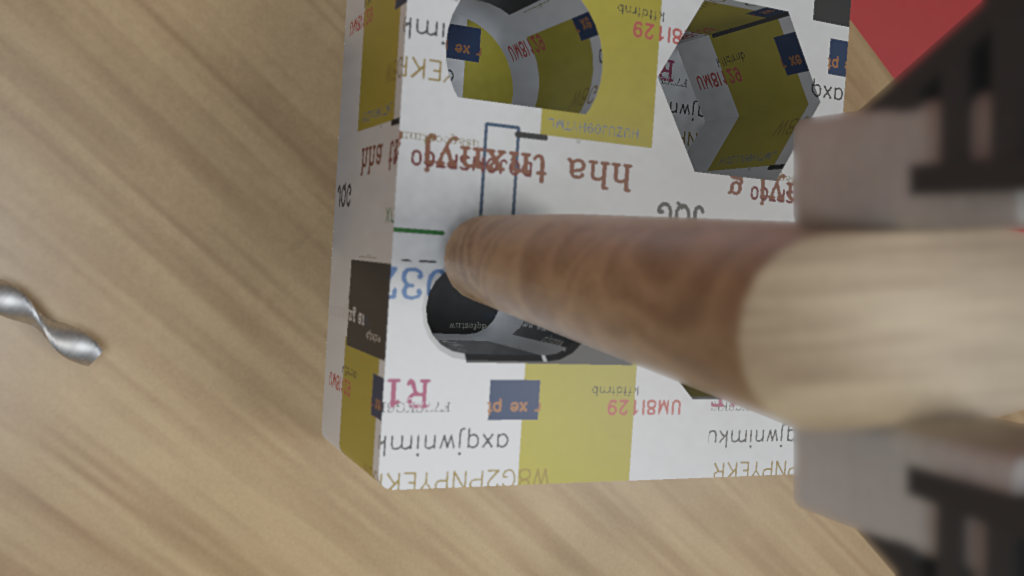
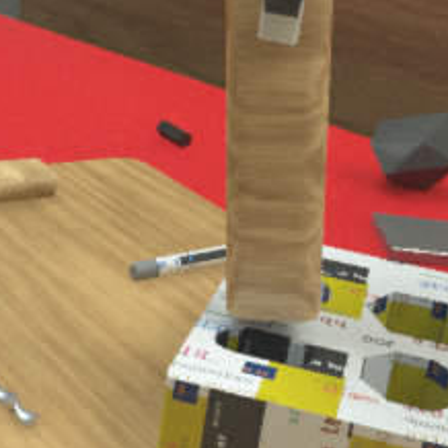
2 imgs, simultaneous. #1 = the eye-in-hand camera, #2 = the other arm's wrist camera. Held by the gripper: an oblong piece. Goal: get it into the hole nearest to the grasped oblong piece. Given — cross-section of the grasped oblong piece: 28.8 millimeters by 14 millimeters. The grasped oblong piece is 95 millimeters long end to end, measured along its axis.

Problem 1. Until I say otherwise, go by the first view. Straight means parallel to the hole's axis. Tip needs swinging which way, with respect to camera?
Toward the camera.
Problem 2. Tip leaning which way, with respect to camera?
Away from the camera.
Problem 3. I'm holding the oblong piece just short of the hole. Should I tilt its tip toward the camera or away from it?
Toward the camera.
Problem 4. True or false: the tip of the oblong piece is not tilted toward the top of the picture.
False
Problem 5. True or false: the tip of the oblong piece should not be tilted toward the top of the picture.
True
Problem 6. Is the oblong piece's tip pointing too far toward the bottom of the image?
No
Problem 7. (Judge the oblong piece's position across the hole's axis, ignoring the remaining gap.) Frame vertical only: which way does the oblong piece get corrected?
Toward the bottom
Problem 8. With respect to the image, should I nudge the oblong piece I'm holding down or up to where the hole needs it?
down
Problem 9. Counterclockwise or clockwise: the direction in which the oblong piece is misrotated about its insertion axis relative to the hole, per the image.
counterclockwise
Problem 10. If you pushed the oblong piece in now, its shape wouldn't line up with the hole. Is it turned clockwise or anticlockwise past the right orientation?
It's turned anticlockwise past it.
